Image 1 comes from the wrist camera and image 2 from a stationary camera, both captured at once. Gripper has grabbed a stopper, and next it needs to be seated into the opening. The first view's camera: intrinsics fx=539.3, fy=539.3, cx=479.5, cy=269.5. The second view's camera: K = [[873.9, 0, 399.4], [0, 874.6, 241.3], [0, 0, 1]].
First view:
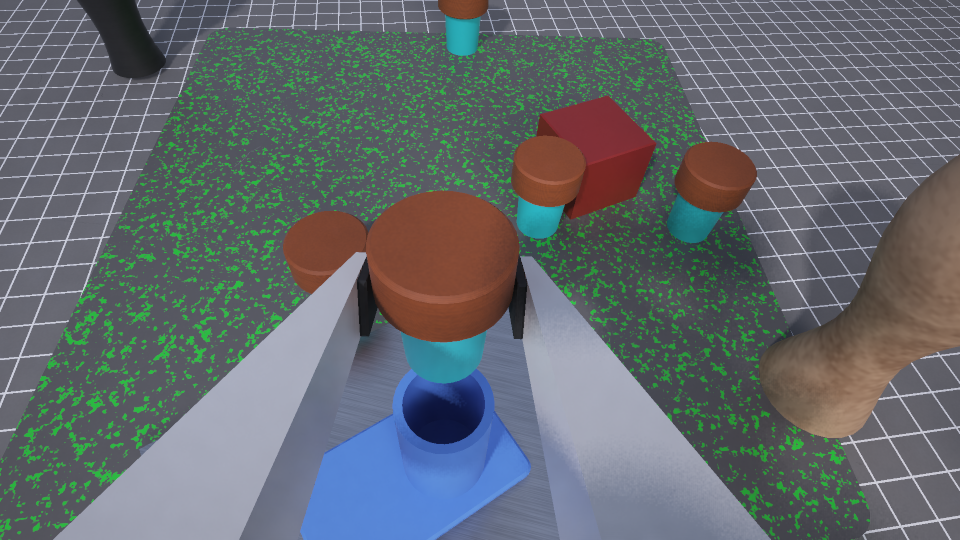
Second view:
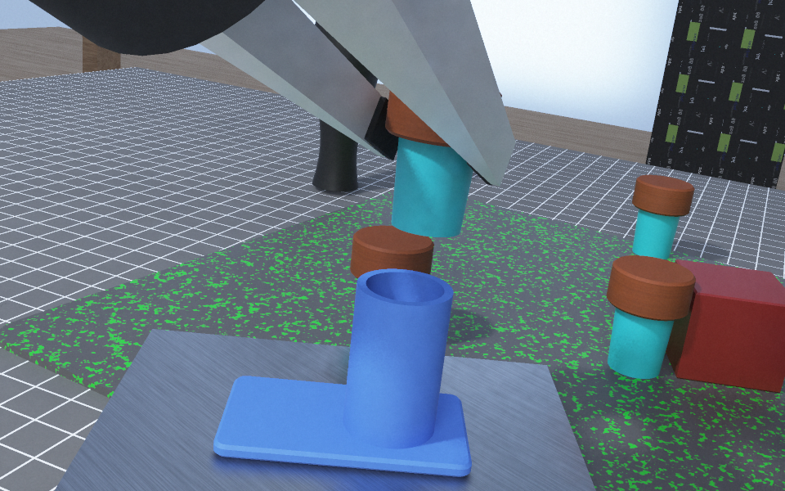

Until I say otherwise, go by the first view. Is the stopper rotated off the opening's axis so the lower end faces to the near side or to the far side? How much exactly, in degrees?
3° to the near side

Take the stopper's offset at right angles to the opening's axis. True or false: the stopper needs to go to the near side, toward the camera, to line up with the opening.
True

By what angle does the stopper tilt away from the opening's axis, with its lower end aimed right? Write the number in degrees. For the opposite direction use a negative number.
0

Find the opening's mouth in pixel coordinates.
[443, 403]

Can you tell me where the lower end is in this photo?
[444, 348]

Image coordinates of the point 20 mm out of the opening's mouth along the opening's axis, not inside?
[443, 369]

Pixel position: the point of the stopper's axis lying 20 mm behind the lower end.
[443, 300]

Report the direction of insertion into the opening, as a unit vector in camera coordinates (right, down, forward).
[-0.05, 0.60, 0.80]

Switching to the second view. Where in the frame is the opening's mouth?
[405, 286]

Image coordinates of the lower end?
[425, 227]

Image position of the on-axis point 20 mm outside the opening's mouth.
[413, 218]

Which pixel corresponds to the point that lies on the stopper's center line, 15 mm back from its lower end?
[433, 175]

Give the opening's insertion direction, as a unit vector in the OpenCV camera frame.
[-0.11, 0.94, 0.32]

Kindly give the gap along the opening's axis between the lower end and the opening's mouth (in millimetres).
16

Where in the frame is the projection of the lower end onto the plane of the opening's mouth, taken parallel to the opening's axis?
[419, 279]

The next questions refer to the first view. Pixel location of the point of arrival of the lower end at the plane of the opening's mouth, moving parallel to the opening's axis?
[444, 376]

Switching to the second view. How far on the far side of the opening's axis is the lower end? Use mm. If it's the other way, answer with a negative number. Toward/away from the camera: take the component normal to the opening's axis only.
7

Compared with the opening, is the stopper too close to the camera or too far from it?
Too far

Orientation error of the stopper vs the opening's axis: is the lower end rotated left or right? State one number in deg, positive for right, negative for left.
-1
